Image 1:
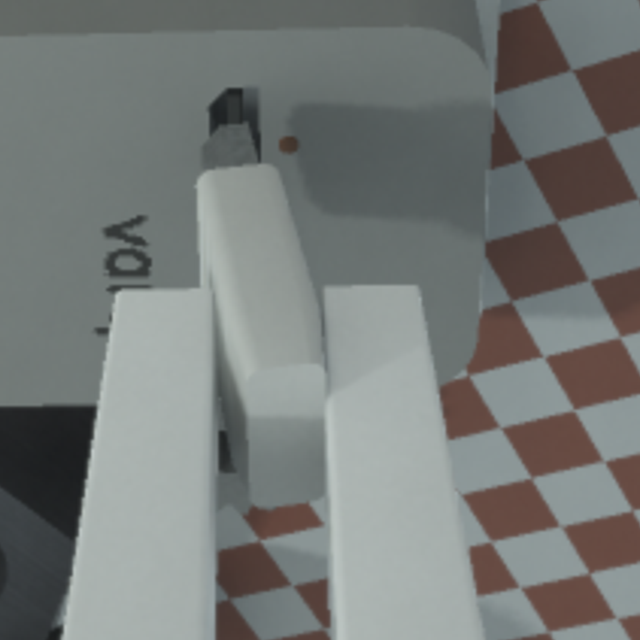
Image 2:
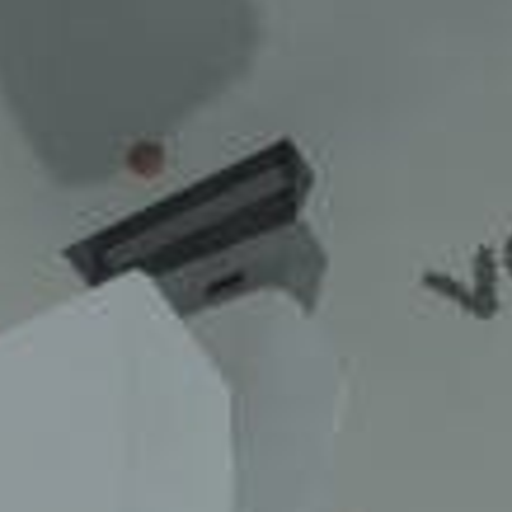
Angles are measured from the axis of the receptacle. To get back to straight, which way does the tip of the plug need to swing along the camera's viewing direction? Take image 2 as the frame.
Toward the camera

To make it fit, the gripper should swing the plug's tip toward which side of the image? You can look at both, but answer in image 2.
Left

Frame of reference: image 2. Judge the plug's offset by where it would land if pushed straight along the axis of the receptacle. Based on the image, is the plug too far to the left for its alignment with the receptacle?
No
